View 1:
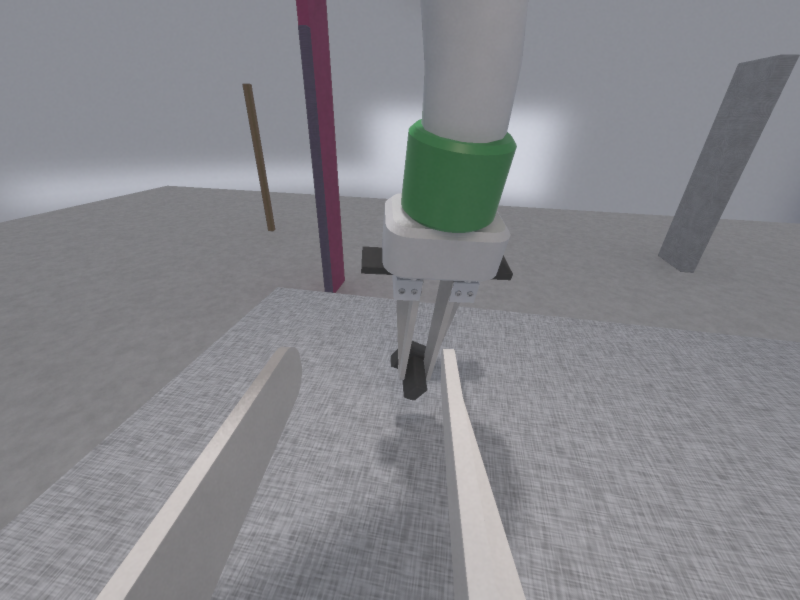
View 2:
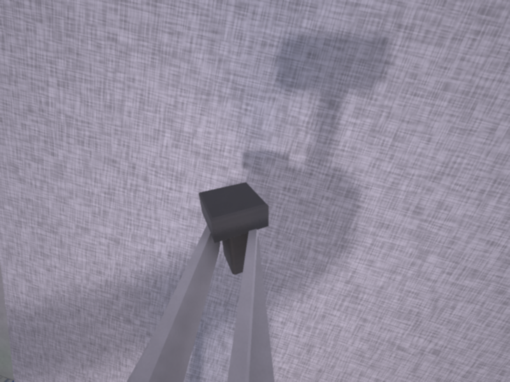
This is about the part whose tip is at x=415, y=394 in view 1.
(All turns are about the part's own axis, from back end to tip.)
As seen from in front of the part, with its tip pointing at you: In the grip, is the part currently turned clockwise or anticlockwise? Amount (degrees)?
clockwise, 27 deg

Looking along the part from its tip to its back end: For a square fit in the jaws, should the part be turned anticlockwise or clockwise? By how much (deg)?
anticlockwise, 27 deg

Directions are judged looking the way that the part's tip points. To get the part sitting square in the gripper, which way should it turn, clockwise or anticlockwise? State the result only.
clockwise

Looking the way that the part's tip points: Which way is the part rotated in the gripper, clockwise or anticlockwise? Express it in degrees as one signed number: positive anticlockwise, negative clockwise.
27
